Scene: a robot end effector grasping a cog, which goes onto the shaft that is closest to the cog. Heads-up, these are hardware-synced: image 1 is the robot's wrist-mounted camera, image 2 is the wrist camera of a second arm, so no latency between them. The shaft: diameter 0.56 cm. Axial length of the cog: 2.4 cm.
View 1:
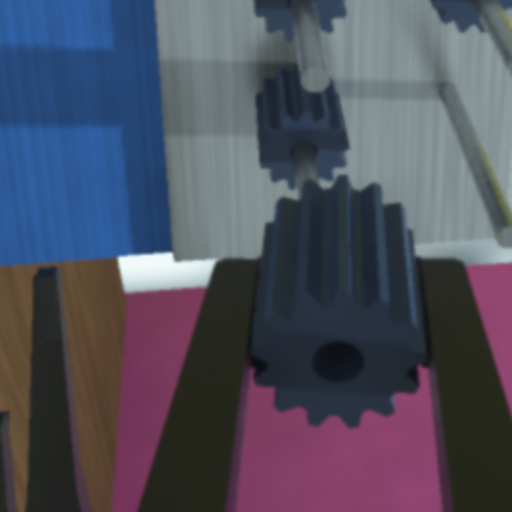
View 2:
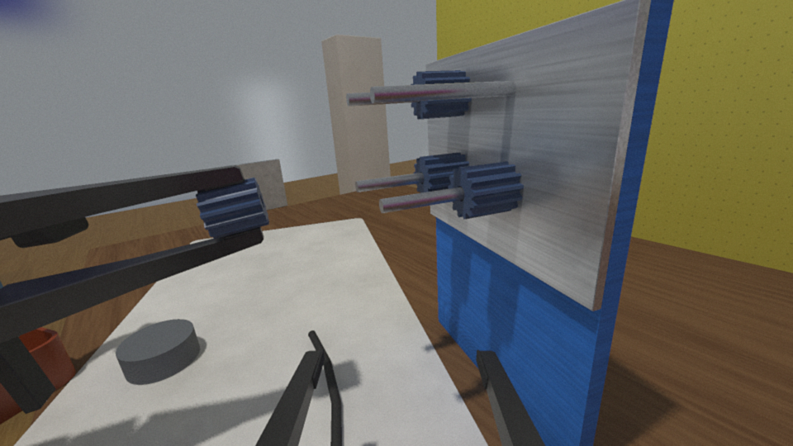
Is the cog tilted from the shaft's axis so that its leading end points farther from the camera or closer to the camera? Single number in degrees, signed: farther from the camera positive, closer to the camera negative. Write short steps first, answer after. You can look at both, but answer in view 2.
If it were straight, the cog would be seen about 93° from end-on
It's seen about 95° from end-on
Its tail end leans 95 - 93 = 2° farther from the camera, so its leading end points closer to the camera
Answer: -2

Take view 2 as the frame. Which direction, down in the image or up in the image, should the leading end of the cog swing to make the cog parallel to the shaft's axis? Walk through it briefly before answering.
Leading end at [262, 201]
20 mm back along its center line: [215, 212]
If it were straight, that would be at [213, 207]
The difference has a component of 4.9 px down in the image
At about 2.3 px/mm, that's 4.9 / 2.3 = 2.1 mm
Its tail end leans asin(2.1 / 20) = 6° that way, so its leading end points up in the image
Answer: down

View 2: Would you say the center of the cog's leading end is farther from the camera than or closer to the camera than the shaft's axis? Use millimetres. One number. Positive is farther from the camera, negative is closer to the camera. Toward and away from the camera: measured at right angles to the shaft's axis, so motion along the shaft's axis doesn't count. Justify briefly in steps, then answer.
View 2: leading end at [262, 201], shaft at [356, 186]
View 1: leading end at [338, 237], shaft at [315, 79]
Let g be the gap along the axis, d the offset away from view 2's camera, and s the offset downward in view 2
s ≈ 0.7 mm
In view 2 it looks 43.4 mm out along the axis: 0.98 g + 0.21 d = 43.4
In view 1 it looks 23.3 mm out along the axis: 0.51 g - 0.86 d + 0.07 s = 23.3
Solving: g = 44.4 mm, d = -0.7 mm
Answer: -0.7
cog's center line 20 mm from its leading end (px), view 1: [338, 340]
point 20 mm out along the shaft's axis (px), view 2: [316, 192]
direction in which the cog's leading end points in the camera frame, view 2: [0.92, -0.27, 0.27]
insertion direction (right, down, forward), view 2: [0.93, -0.17, 0.31]
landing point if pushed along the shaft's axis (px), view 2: [357, 188]
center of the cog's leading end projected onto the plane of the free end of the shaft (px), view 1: [312, 83]

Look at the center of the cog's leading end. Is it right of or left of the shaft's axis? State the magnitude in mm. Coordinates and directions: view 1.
left, 0.7 mm
